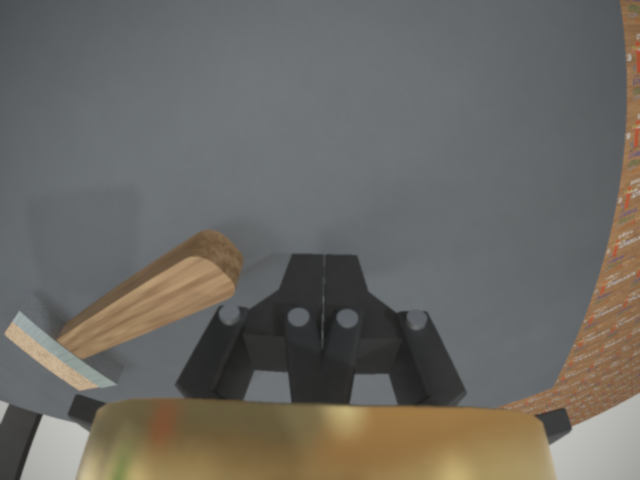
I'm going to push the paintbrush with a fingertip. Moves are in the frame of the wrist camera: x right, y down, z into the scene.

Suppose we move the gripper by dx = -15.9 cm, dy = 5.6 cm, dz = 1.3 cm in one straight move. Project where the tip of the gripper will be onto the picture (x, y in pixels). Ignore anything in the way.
[16, 366]

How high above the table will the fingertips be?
3.6 cm

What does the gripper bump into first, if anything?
The paintbrush
